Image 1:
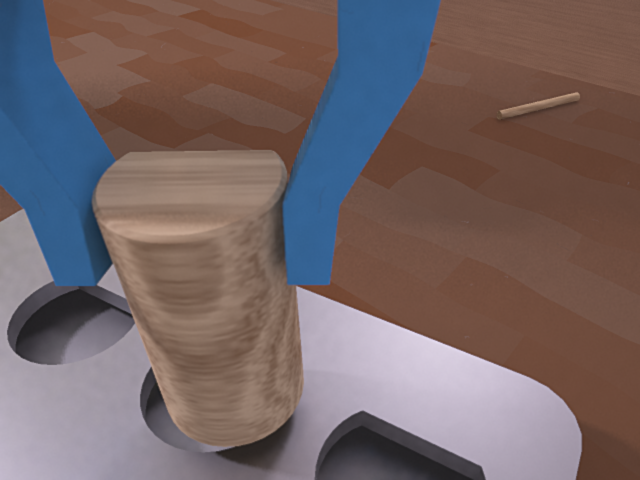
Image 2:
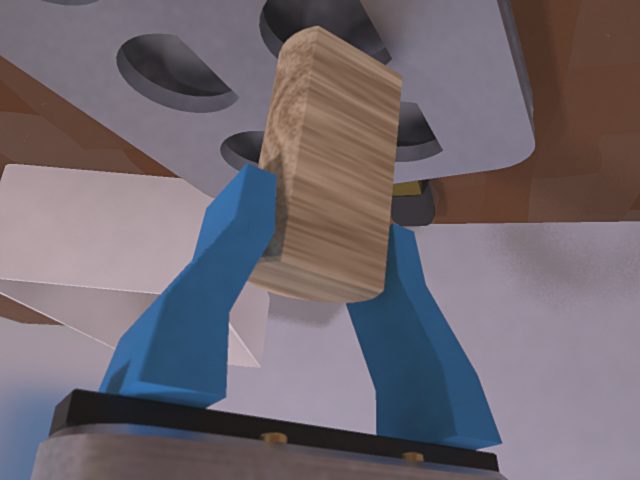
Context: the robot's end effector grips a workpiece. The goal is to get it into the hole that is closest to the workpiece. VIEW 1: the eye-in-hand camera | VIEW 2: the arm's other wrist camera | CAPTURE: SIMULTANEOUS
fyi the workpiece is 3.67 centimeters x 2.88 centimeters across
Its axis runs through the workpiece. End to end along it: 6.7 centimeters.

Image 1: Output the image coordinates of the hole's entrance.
[215, 384]
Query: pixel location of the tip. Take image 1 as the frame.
[236, 384]
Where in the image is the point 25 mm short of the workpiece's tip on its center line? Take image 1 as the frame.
[222, 322]
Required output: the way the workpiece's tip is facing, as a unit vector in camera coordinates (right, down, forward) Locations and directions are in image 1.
[0.03, 0.77, 0.64]
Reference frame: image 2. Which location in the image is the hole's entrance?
[330, 34]
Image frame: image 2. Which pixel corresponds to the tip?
[340, 66]
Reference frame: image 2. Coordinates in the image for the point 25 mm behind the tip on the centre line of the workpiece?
[330, 140]
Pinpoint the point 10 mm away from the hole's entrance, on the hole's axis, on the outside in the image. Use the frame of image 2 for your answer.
[327, 62]
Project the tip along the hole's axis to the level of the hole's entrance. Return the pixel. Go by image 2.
[342, 52]
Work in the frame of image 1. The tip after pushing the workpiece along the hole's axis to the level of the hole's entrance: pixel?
[238, 396]
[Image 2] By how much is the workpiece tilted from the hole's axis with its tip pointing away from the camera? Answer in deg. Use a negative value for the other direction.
-0.6
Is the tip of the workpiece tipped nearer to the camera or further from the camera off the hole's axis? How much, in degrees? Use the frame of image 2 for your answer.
nearer, 0.6 degrees
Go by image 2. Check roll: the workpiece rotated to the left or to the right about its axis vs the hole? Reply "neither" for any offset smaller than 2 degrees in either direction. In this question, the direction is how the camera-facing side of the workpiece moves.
left
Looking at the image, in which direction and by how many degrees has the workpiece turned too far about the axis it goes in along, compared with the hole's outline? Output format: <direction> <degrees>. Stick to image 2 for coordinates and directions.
counterclockwise 28.1
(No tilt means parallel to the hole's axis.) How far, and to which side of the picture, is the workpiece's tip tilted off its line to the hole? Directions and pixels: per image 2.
1.7° to the right
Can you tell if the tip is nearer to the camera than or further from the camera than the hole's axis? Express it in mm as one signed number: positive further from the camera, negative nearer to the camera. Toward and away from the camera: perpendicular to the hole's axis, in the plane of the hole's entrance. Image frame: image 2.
7.1
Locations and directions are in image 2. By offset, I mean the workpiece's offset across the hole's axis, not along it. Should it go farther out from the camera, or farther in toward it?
Farther in toward the camera, 7.1 mm.
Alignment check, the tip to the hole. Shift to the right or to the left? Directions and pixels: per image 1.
left
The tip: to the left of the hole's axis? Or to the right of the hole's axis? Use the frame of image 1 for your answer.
right
